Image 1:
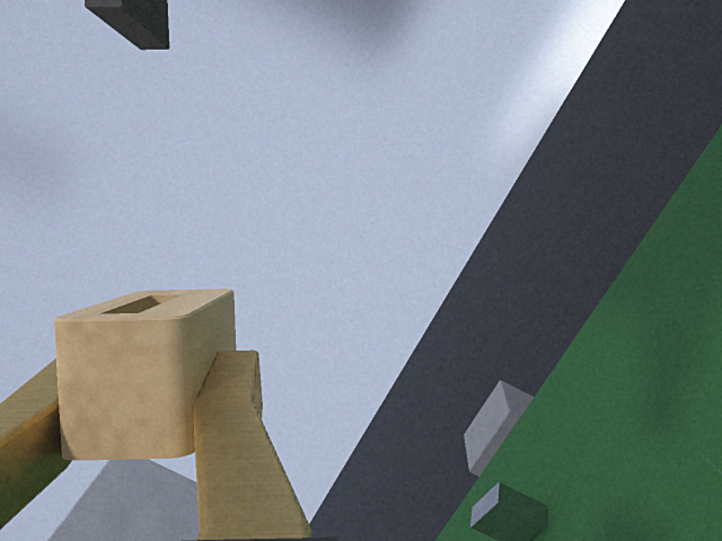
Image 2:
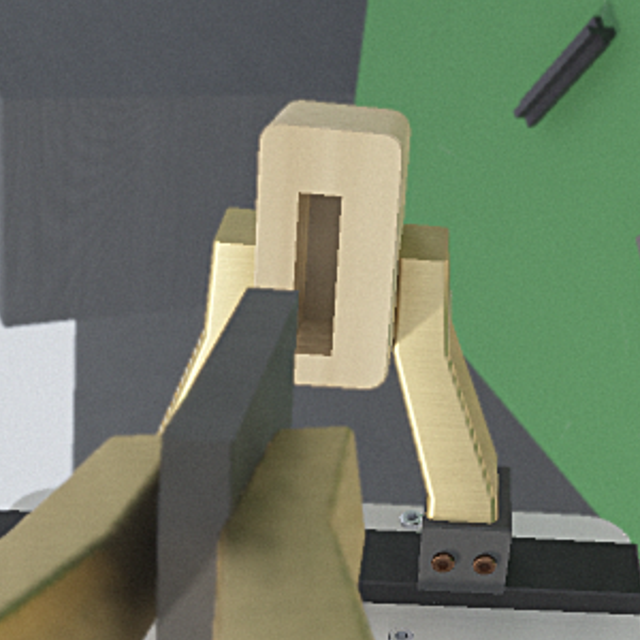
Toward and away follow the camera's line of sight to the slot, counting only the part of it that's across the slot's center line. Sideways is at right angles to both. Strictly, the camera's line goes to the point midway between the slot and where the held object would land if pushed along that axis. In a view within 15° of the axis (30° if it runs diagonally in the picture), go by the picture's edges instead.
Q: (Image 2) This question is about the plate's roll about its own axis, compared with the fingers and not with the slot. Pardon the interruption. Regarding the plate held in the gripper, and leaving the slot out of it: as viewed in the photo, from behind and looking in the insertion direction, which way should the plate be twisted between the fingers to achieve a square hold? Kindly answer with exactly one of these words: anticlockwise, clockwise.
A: anticlockwise
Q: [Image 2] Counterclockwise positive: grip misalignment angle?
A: -9°
